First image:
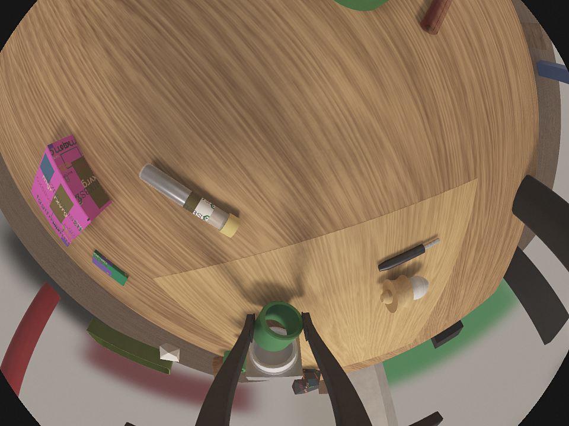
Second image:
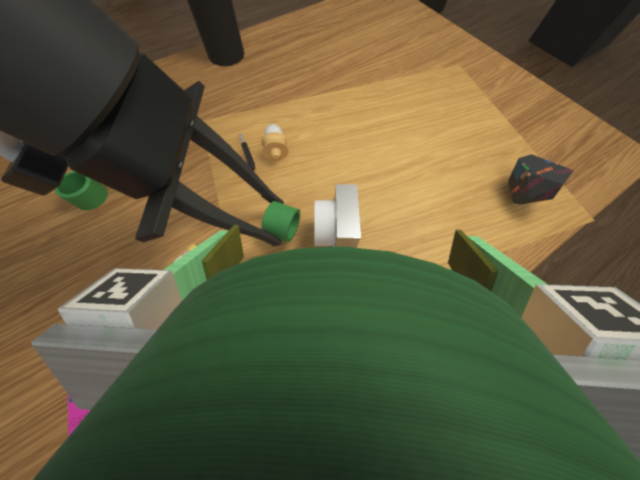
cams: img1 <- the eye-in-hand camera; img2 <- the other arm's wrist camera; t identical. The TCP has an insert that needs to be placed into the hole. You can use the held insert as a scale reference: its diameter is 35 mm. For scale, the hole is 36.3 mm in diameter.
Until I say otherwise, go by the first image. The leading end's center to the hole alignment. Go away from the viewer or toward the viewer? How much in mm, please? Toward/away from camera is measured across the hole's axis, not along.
toward, 6 mm
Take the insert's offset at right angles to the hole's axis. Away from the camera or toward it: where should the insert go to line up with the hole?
Toward it
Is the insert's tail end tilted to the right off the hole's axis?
yes
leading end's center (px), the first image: (271, 332)
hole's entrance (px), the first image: (273, 346)
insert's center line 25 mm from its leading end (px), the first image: (281, 320)
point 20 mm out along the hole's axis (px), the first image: (272, 339)
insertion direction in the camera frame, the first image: [0.01, 0.85, 0.53]
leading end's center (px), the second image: (293, 226)
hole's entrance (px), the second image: (314, 223)
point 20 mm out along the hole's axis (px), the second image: (293, 222)
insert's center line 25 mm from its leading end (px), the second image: (270, 218)
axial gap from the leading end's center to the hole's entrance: 20 mm
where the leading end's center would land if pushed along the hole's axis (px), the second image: (314, 226)
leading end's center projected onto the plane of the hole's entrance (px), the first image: (272, 341)
